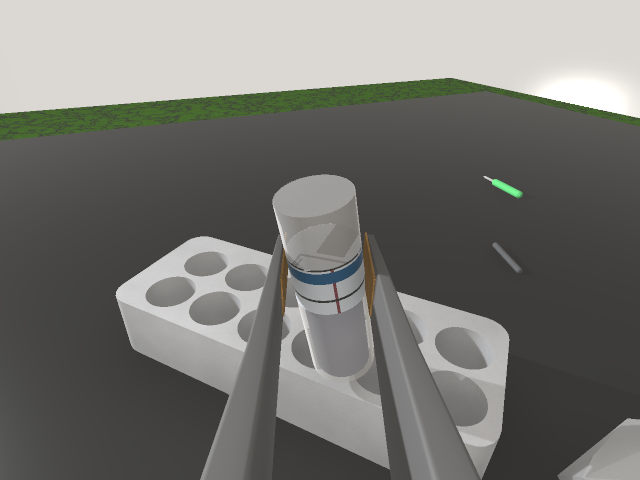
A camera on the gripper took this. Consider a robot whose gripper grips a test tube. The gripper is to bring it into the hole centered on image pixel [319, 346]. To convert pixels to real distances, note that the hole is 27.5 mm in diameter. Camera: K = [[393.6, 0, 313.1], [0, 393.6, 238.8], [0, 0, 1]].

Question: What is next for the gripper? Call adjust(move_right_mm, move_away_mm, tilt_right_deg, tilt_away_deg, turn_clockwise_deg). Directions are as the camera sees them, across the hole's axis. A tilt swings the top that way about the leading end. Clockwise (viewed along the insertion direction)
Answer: adjust(-11.0, 13.6, 10, 5, 0)
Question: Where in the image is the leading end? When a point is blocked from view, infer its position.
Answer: [343, 356]
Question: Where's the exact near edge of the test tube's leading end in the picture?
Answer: [343, 381]
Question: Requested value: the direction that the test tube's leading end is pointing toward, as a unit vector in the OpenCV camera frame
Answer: [0.16, 0.80, 0.57]
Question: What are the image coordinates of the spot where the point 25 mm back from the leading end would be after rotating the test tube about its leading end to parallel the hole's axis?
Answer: [346, 313]
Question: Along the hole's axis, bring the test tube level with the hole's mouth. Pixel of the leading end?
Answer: [342, 370]
